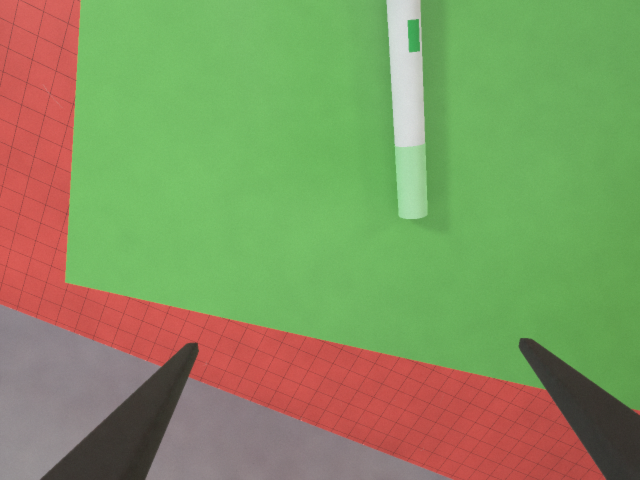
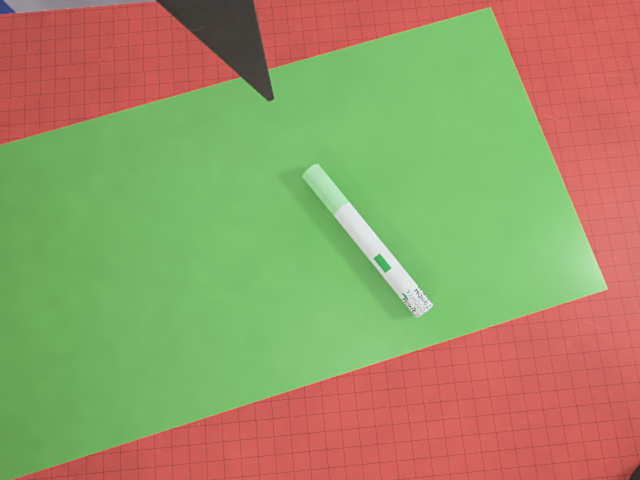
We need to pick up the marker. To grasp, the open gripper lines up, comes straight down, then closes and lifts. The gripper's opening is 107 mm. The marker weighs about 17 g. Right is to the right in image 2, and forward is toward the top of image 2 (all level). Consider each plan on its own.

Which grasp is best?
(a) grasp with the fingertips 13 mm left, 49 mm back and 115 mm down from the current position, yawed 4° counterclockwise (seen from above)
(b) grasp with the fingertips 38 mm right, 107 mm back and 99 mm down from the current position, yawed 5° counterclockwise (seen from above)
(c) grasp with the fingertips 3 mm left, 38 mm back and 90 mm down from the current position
(a)

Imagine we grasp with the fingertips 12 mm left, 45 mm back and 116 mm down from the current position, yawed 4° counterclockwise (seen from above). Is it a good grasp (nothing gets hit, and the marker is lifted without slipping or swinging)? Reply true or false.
true

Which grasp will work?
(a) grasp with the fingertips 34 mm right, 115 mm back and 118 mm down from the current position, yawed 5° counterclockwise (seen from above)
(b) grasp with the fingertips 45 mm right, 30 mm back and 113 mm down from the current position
(a)

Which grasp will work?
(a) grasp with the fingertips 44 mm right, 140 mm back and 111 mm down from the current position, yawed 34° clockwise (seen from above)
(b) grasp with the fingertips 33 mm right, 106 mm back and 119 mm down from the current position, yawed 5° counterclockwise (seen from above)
(b)
